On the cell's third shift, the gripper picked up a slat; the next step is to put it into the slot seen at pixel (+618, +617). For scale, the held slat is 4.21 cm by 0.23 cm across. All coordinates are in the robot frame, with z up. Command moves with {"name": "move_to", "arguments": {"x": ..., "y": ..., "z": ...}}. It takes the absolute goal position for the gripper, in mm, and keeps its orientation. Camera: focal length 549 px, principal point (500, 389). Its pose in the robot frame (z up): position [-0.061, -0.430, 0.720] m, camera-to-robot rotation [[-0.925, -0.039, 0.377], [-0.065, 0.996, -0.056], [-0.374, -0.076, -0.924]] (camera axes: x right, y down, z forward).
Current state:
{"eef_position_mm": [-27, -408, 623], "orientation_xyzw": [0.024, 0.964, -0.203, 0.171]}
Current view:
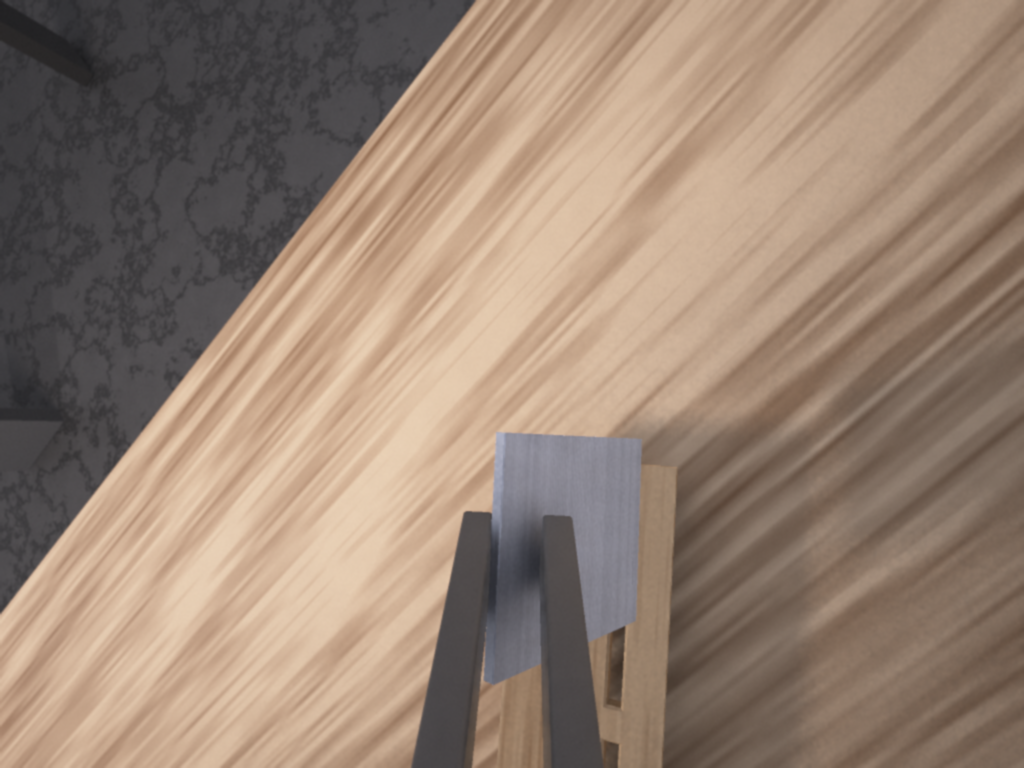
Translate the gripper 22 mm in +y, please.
{"name": "move_to", "arguments": {"x": -27, "y": -386, "z": 623}}
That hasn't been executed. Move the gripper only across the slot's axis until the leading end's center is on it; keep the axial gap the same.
{"name": "move_to", "arguments": {"x": -23, "y": -384, "z": 623}}
